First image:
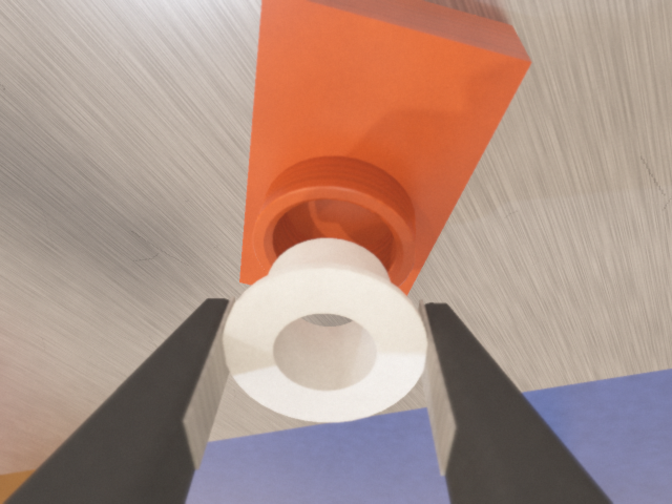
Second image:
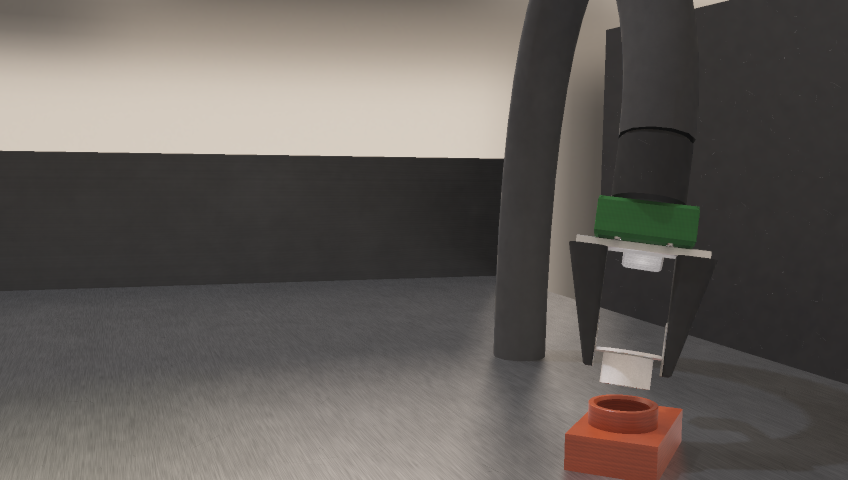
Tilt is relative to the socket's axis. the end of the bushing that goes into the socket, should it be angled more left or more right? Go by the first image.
right

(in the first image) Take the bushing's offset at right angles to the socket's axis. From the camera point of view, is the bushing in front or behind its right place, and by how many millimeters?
Behind, 2.2 mm

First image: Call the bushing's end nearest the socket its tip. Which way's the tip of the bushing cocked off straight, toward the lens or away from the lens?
Away

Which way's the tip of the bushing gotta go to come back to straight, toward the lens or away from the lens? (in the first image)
Toward
